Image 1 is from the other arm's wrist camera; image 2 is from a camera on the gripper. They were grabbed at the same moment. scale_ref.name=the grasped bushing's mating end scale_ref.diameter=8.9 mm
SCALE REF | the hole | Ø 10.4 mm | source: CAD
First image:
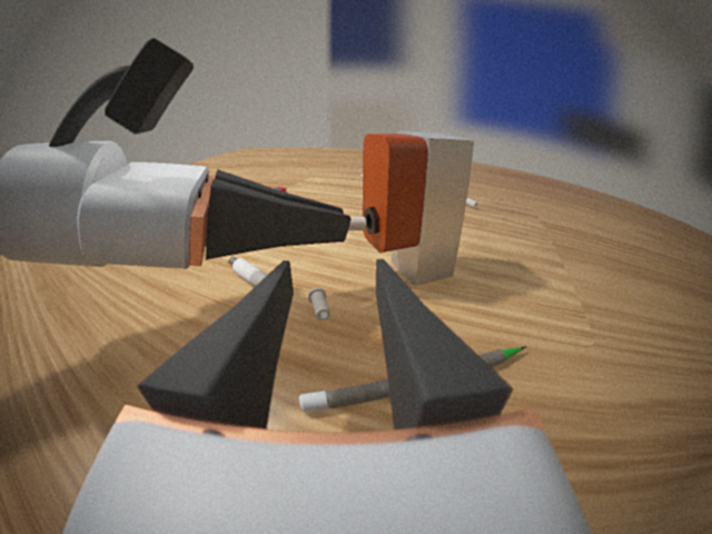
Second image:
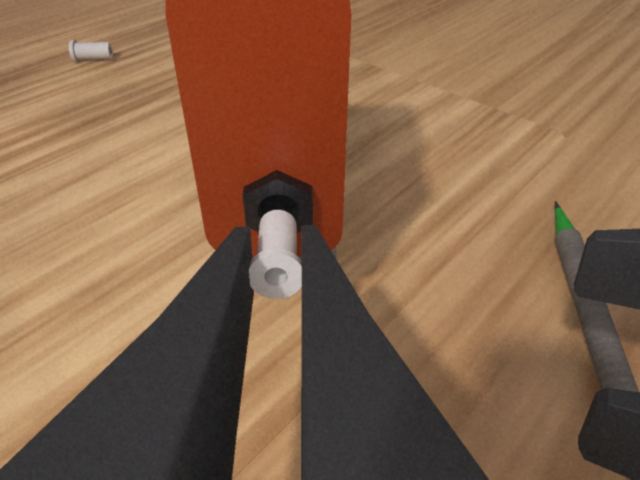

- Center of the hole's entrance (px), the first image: [368, 221]
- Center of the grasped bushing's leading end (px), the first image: [362, 223]
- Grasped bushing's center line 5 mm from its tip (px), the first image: [355, 223]
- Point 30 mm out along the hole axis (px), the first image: [324, 228]
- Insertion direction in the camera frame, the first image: [0.93, -0.19, 0.32]
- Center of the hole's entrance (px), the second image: [278, 211]
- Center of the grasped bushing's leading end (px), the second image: [278, 225]
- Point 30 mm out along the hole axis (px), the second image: [275, 301]
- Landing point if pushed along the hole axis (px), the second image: [278, 214]
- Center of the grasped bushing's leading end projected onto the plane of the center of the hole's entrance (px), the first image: [368, 222]

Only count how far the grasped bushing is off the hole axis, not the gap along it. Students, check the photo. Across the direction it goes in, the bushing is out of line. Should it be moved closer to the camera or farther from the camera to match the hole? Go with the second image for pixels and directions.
Closer

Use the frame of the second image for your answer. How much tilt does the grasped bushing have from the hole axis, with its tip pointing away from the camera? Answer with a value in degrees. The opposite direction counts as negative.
9

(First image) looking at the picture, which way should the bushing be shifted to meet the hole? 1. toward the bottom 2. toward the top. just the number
2
